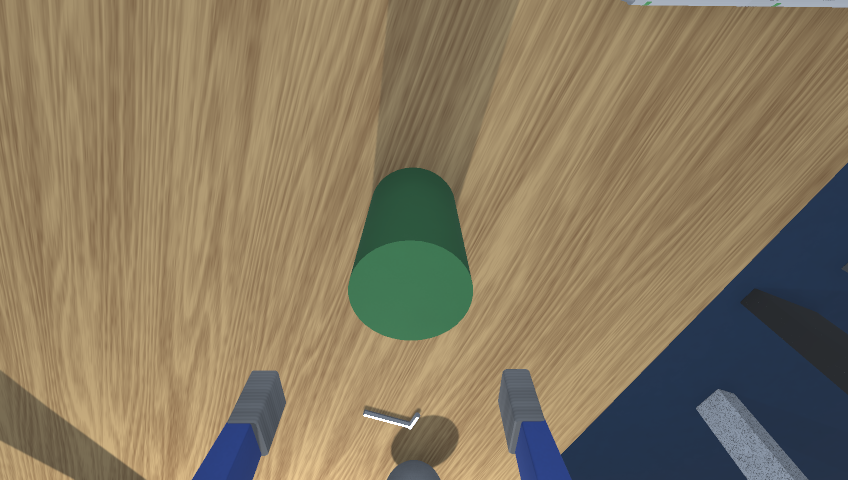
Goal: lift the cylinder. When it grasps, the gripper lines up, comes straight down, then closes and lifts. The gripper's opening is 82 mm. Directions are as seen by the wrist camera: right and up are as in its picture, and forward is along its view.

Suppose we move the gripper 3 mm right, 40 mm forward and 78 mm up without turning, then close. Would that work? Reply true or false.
false

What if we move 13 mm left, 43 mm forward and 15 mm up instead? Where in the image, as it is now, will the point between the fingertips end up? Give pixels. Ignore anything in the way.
[373, 322]

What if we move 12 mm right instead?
[423, 386]

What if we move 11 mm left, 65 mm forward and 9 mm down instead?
[382, 355]

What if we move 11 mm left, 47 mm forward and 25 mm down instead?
[378, 400]

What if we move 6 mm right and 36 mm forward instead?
[410, 356]

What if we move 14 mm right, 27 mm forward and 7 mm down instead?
[429, 377]

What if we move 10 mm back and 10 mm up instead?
[389, 368]

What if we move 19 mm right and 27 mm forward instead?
[439, 362]
